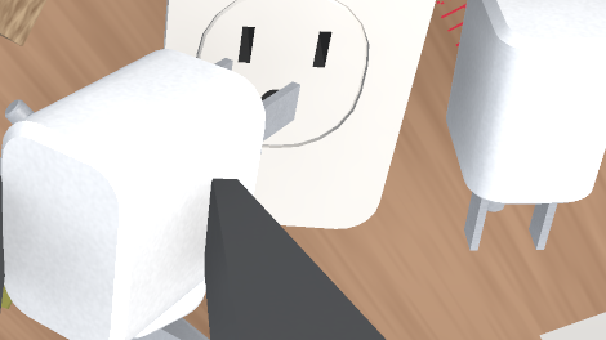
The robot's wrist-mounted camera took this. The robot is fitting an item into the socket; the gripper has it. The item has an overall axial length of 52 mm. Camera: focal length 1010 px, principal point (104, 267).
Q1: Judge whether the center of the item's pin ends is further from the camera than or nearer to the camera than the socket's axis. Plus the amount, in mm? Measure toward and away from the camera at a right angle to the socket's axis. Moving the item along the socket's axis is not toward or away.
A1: 2 mm further
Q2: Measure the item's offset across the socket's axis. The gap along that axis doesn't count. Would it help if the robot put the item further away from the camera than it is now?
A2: No
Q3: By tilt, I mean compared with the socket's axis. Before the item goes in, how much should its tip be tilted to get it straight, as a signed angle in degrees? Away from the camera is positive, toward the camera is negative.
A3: -15.2°
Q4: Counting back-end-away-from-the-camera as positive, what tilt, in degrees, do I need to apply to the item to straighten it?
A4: 15.2 degrees
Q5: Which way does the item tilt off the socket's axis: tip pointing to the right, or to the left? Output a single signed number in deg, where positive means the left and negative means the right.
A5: -31.8
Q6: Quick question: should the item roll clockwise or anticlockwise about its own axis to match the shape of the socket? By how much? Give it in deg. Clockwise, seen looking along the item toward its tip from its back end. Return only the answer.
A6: 1.1° clockwise
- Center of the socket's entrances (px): (279, 73)
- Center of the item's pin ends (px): (256, 115)
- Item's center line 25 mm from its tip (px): (170, 171)
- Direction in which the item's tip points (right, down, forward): [0.62, -0.44, 0.65]
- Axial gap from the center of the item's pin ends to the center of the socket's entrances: 9 mm
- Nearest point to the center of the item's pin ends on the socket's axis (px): (282, 101)
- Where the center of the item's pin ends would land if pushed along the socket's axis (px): (254, 87)
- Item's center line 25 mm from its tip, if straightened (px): (262, 210)
